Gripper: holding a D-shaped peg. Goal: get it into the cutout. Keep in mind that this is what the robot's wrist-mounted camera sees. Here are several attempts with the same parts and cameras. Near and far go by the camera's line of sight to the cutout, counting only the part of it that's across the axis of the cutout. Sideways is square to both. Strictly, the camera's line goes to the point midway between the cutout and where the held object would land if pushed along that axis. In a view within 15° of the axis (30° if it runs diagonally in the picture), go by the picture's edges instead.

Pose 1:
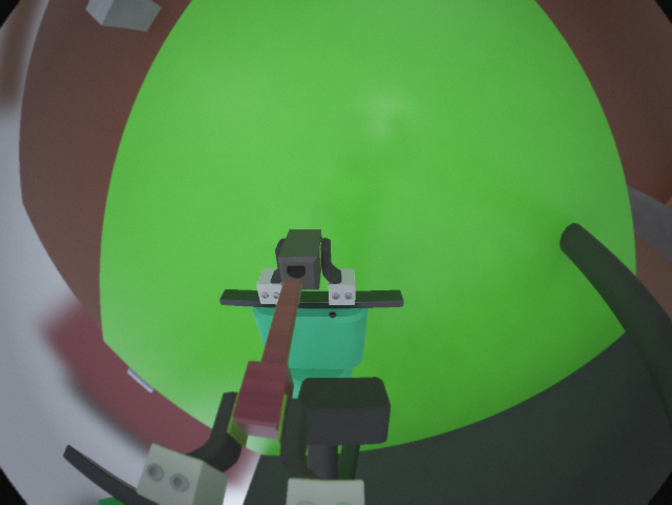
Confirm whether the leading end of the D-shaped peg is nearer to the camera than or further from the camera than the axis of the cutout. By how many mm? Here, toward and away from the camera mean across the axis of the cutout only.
0.0 mm
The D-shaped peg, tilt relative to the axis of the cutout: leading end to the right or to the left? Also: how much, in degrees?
0.0°
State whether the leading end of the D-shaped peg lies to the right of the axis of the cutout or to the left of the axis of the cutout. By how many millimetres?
0.0 mm
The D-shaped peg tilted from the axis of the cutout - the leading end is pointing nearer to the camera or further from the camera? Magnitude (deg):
0.0°
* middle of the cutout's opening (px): (296, 271)
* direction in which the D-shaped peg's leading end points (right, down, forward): [0.00, -0.47, 0.88]
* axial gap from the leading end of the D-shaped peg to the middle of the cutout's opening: 11.4 mm

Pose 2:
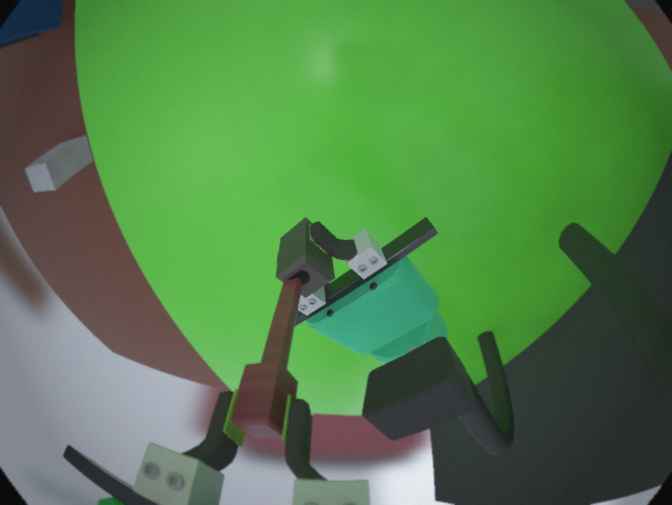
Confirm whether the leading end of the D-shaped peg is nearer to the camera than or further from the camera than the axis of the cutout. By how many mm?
further, 3.2 mm
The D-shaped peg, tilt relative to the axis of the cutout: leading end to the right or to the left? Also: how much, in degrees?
right, 7.2°
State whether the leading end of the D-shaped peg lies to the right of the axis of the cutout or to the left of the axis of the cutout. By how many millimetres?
left, 3.1 mm
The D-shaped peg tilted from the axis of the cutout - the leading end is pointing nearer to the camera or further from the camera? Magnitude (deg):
further, 7.0°
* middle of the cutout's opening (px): (299, 278)
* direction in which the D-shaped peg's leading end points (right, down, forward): [0.00, -0.47, 0.88]
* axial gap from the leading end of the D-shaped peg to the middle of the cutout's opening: 0.8 mm

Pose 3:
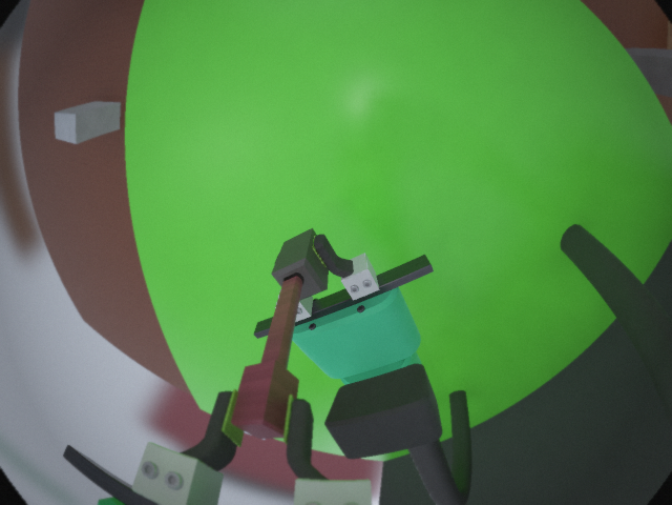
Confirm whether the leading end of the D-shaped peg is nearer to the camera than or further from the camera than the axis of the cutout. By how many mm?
further, 0.1 mm
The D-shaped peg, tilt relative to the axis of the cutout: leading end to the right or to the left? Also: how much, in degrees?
left, 0.1°
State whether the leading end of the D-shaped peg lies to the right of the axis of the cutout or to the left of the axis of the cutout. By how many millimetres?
0.0 mm
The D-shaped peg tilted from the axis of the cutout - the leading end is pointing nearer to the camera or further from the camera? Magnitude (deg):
nearer, 0.6°
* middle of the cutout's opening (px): (293, 280)
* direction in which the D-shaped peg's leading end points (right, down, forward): [0.00, -0.48, 0.88]
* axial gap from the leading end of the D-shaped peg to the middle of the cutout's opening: 2.2 mm

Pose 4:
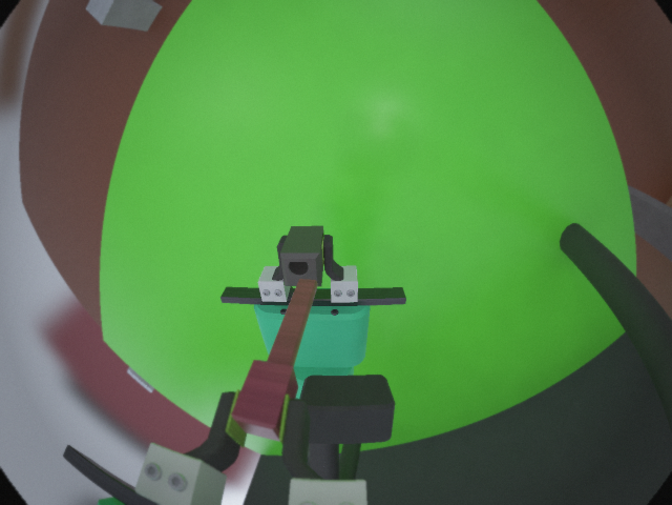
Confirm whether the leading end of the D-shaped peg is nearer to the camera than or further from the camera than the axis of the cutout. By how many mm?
further, 0.2 mm
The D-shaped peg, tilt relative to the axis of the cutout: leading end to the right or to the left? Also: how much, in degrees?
right, 6.2°
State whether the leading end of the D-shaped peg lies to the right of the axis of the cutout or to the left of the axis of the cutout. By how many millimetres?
right, 6.4 mm
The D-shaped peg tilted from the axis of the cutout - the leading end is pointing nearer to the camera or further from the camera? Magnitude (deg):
nearer, 2.1°
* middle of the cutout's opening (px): (298, 267)
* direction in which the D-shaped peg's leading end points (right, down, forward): [0.12, -0.48, 0.87]
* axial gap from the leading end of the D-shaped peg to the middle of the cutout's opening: 11.9 mm

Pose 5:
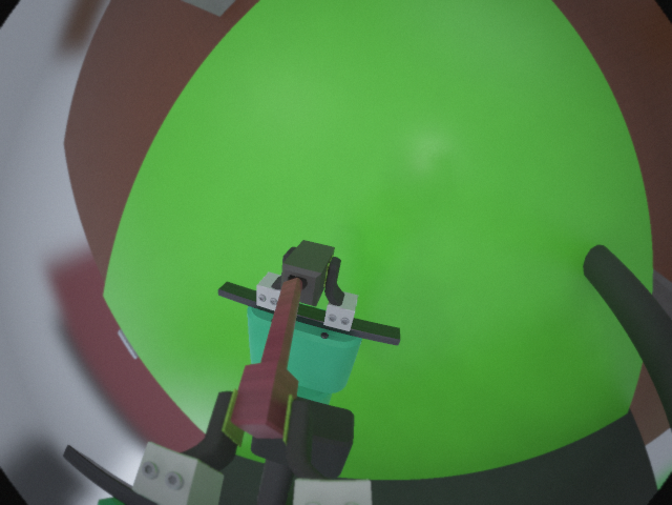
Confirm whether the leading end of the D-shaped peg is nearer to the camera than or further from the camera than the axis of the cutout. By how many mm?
nearer, 1.5 mm
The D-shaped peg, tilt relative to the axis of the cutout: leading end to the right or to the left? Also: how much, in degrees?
left, 11.9°
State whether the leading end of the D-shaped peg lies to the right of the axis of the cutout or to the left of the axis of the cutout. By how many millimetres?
left, 1.3 mm
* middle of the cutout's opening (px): (297, 282)
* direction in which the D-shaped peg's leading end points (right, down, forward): [0.00, -0.47, 0.88]
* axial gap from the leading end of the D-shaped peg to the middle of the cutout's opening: 5.5 mm
